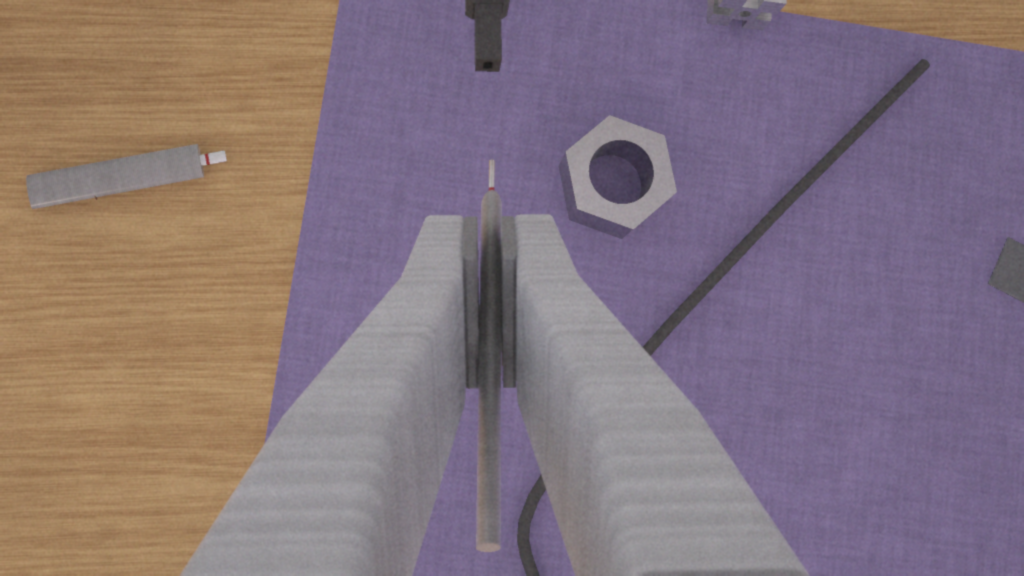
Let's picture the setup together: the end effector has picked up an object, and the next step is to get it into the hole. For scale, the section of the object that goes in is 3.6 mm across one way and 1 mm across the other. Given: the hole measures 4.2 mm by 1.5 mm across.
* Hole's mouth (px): [488, 65]
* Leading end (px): [491, 165]
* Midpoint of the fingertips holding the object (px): [489, 279]
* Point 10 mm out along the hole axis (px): [488, 126]
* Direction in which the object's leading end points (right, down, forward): [0.00, -0.92, 0.40]
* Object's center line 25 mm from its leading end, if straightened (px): [493, 316]
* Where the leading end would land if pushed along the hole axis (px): [490, 69]
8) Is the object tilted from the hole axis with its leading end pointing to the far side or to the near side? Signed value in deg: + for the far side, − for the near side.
22
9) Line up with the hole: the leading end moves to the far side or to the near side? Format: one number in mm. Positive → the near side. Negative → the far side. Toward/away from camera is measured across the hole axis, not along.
2.0
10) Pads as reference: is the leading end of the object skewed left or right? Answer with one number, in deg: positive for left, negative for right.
-1
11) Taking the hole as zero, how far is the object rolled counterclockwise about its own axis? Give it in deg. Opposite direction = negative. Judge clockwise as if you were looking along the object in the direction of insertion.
2
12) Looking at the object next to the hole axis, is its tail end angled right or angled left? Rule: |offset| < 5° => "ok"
ok
